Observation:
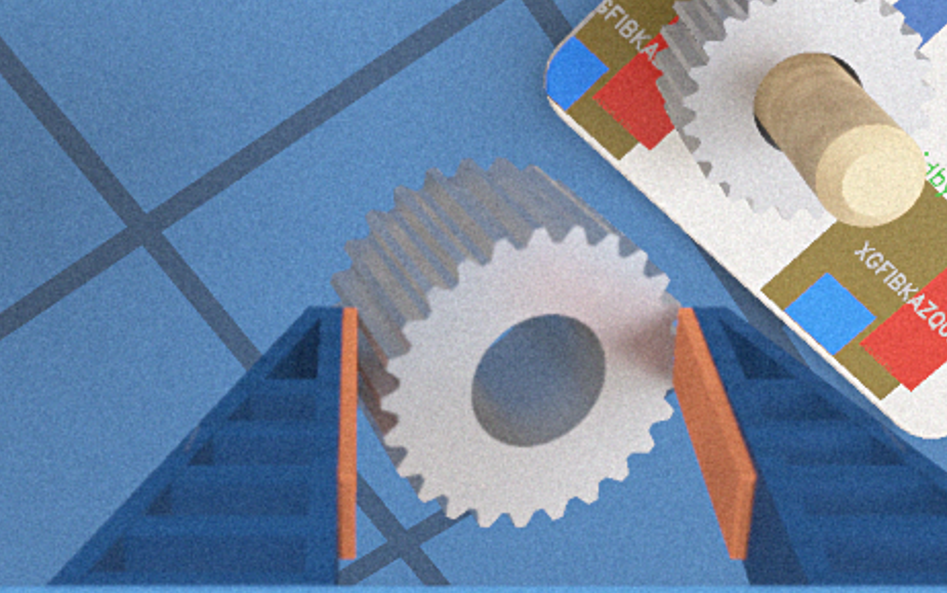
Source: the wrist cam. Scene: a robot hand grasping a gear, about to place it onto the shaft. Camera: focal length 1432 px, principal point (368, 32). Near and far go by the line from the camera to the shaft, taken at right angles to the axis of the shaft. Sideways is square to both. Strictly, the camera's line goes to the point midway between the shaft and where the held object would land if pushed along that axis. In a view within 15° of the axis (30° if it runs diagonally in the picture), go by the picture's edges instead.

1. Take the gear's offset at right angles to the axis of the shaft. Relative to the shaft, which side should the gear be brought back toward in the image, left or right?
Right

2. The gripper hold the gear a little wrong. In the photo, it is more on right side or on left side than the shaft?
Left side

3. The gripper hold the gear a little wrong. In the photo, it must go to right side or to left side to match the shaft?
Right side

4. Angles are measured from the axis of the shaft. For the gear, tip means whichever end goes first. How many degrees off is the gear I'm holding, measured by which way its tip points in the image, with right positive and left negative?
-16°

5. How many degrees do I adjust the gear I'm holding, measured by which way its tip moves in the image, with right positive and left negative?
16°
